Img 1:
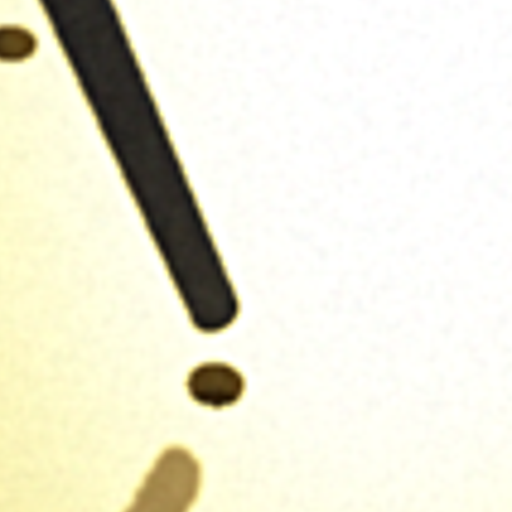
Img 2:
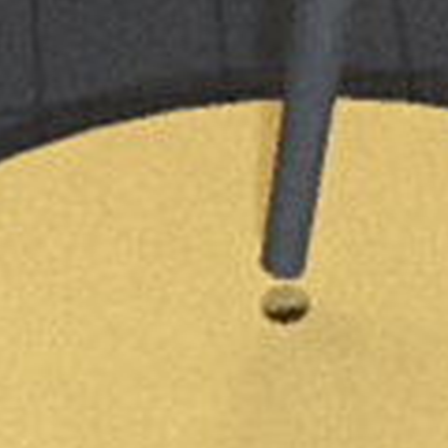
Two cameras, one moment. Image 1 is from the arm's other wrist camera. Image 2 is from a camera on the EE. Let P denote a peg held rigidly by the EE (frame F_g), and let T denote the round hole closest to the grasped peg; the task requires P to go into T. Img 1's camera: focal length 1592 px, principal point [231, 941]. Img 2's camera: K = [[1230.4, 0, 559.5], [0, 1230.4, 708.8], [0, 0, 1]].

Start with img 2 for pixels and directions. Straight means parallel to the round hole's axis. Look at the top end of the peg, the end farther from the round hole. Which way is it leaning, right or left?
Right
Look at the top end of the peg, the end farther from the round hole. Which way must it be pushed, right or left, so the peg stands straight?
Left
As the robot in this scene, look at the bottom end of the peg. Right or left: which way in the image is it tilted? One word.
left
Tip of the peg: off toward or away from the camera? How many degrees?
Toward, 8.5°
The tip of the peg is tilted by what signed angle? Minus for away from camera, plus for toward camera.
+8.5°
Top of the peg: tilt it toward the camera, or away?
Toward
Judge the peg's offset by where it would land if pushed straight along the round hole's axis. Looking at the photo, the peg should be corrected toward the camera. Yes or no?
No
